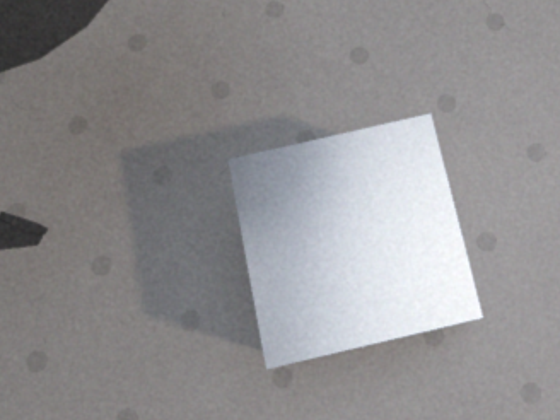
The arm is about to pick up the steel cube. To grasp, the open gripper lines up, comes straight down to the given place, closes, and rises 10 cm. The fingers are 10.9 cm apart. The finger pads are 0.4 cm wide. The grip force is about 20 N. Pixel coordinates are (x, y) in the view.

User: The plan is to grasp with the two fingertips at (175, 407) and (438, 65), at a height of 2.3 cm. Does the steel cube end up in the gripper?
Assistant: No.
